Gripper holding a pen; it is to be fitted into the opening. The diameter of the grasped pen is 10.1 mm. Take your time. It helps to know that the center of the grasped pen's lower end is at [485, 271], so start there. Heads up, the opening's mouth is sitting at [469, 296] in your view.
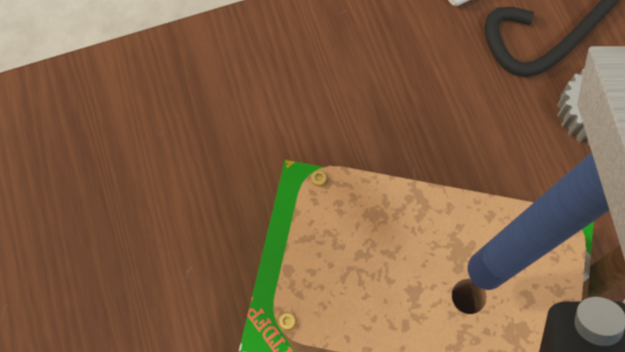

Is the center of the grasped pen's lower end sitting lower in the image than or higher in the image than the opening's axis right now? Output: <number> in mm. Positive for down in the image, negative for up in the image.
+0.2

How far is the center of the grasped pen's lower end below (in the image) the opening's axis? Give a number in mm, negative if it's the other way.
+0.2

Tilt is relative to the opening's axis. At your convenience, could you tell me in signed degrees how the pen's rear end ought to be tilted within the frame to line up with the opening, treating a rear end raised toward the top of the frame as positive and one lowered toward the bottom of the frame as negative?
-3°

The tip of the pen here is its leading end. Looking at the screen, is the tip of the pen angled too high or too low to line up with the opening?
Too low

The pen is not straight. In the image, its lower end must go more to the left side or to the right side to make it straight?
right
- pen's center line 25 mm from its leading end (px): [519, 244]
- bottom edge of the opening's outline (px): [470, 314]
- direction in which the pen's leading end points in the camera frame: [-0.17, 0.43, 0.88]
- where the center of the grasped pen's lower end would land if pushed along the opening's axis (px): [464, 297]
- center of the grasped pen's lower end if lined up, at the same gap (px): [490, 270]
